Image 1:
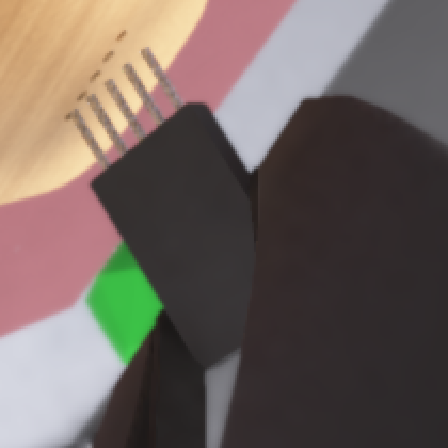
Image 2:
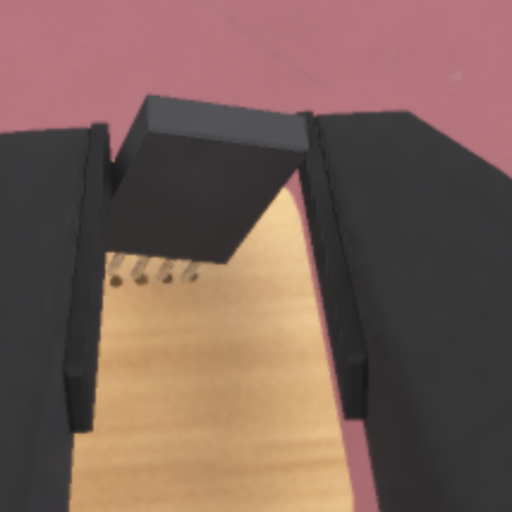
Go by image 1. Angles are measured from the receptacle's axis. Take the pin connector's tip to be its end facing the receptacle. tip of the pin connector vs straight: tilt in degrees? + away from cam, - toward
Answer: -3°

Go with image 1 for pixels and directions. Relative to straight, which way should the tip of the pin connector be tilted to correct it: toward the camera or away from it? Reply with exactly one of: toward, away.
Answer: away

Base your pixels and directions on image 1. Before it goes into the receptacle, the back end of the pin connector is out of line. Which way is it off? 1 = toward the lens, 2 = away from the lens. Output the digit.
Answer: 2

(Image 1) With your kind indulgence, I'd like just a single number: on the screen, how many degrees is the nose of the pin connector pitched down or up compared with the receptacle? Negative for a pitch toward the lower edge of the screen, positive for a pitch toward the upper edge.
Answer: +13°

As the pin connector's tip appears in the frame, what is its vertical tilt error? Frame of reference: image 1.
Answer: Tip tilted up

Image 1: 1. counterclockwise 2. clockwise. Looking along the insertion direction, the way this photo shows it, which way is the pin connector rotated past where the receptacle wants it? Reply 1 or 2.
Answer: 2
